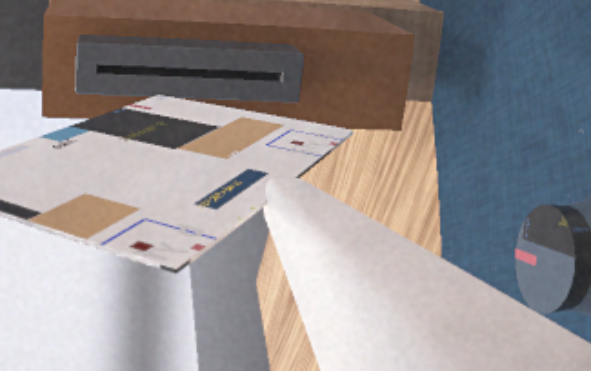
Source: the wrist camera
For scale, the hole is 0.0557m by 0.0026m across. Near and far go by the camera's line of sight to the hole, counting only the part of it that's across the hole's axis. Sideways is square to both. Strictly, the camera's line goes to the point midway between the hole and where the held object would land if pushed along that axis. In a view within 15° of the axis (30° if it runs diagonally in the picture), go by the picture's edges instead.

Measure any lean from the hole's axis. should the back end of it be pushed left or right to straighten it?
right

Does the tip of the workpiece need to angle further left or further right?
Further left

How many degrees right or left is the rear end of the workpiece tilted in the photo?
28° left.

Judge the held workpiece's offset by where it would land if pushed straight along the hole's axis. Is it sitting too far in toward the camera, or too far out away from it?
Too far out away from it

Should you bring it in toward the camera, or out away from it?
In toward the camera

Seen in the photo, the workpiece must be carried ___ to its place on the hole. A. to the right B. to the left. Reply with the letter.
B

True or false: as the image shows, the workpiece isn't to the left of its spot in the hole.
True

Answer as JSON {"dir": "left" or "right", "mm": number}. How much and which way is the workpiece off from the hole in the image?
{"dir": "right", "mm": 9.2}

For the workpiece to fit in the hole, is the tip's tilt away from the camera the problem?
Yes

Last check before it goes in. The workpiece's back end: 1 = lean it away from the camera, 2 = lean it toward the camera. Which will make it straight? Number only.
1

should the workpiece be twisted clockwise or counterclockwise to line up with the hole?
clockwise
